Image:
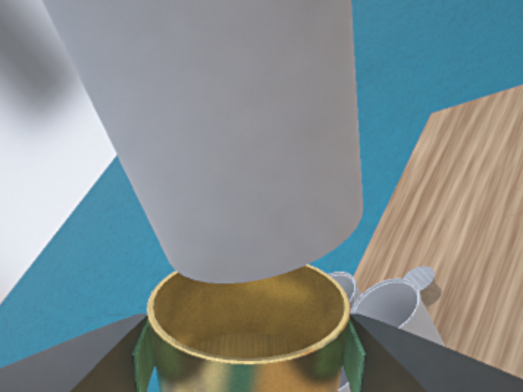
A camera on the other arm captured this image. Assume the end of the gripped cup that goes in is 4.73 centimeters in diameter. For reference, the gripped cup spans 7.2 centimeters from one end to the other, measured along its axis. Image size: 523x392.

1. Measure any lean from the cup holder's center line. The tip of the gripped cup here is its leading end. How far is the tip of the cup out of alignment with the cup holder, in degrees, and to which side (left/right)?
15 degrees, right
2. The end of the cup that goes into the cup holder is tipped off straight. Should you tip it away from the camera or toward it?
toward
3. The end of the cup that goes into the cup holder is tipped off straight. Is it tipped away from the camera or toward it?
away
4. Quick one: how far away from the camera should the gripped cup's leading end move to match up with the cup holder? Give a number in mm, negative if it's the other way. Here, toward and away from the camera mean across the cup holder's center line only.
0.4
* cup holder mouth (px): (248, 299)
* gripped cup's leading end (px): (261, 224)
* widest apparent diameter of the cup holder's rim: 192 px
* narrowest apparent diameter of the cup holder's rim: 102 px
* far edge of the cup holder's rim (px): (249, 255)
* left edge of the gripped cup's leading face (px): (168, 246)
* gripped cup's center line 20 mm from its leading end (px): (239, 140)
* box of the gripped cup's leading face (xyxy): [167, 178, 362, 283]
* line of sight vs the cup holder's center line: 58 deg
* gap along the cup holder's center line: 21.0 mm
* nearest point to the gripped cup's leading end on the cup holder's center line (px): (248, 223)
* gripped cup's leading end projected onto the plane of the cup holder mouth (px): (260, 300)
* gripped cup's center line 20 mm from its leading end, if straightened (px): (263, 135)
